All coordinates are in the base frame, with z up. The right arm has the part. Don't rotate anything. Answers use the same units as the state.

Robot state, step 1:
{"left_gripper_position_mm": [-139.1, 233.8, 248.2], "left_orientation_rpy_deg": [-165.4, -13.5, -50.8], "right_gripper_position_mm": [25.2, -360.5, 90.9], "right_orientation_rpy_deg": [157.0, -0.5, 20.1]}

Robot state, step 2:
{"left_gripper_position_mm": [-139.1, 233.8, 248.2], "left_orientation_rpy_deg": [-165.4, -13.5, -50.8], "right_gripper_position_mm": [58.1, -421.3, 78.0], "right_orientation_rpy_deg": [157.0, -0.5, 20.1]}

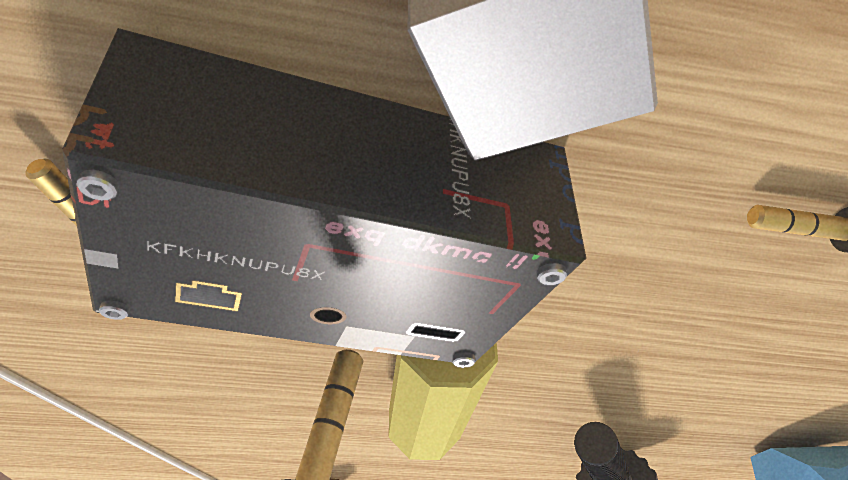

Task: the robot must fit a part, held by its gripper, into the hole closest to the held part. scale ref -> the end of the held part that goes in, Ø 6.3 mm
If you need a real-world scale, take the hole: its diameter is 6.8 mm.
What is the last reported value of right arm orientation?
[157.0, -0.5, 20.1]
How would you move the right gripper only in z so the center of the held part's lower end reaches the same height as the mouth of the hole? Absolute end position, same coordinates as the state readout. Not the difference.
[58.1, -421.3, 65.2]
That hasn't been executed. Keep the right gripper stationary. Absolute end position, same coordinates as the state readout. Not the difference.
[58.1, -421.3, 78.0]
